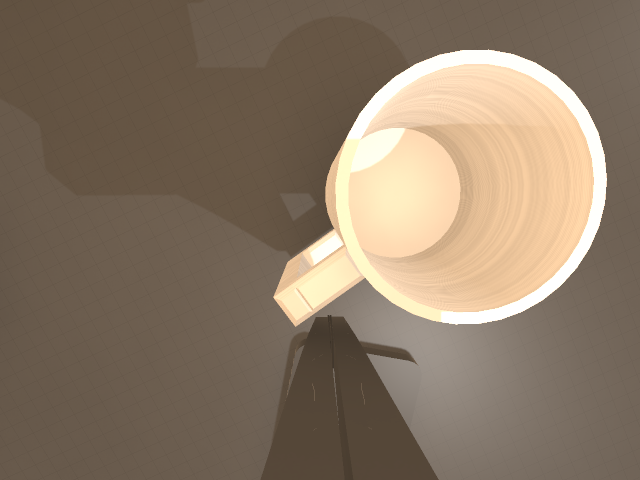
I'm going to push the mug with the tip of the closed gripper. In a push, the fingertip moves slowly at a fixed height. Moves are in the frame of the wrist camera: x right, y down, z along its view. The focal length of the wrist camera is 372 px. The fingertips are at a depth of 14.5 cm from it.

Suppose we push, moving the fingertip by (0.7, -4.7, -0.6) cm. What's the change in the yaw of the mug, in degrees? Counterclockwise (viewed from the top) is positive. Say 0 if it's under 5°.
-31

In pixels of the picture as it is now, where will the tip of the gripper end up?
(347, 204)

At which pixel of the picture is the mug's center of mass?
(404, 202)
